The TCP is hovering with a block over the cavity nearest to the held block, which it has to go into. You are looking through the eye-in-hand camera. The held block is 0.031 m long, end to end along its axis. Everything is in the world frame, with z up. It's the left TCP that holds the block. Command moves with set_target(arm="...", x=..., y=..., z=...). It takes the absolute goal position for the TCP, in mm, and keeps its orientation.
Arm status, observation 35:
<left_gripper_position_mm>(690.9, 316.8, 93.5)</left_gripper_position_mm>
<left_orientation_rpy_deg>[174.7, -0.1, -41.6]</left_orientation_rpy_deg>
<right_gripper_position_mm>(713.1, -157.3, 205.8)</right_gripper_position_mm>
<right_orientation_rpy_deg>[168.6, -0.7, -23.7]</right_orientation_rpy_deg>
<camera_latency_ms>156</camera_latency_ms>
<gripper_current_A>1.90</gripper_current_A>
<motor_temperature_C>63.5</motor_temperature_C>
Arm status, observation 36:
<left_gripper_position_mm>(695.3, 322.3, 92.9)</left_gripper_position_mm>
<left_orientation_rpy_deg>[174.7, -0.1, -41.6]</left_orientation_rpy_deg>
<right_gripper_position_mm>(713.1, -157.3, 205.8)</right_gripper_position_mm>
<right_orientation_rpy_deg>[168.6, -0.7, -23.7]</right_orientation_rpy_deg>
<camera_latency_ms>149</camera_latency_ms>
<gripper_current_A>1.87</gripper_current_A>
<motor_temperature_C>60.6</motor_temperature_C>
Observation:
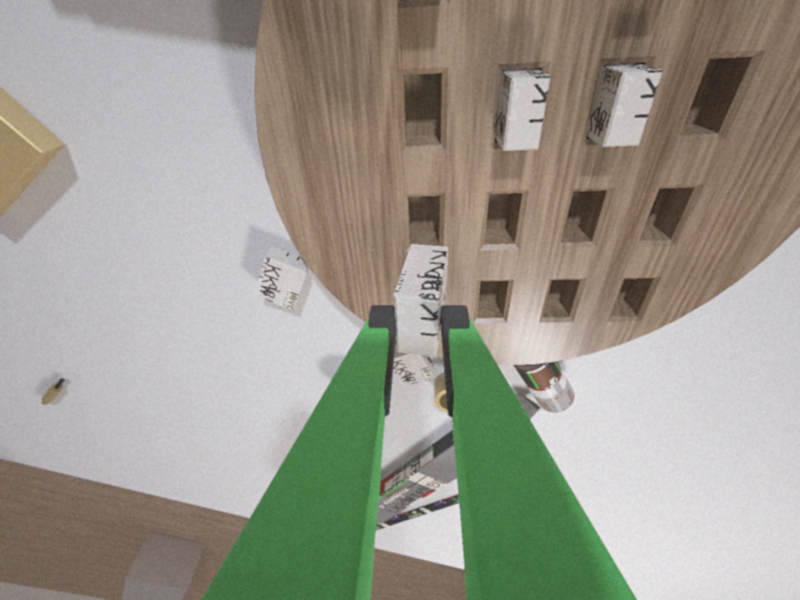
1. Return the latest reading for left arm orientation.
[174.7, -0.1, -41.6]
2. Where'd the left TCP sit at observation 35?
(690.9, 316.8, 93.5)
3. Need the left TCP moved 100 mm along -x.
set_target(arm="left", x=595.3, y=322.3, z=92.9)
